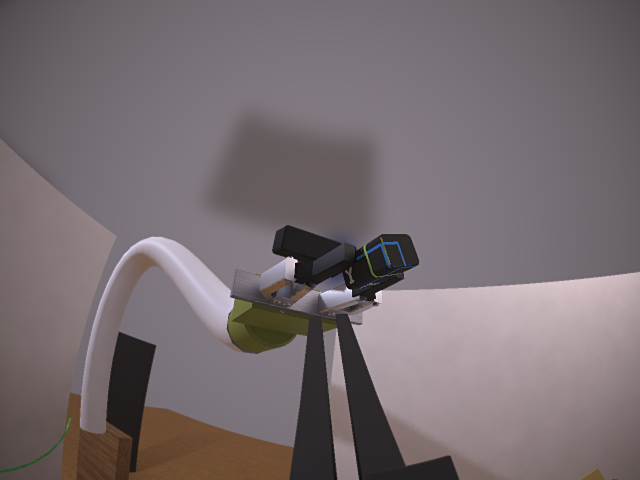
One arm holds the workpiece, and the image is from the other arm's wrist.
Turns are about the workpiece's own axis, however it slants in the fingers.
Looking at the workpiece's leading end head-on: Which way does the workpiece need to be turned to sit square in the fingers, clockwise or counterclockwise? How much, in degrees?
Clockwise, 20°

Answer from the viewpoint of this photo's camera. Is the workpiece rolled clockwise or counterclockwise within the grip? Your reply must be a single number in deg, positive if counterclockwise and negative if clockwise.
20

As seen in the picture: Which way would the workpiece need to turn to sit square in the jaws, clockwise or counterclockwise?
Clockwise
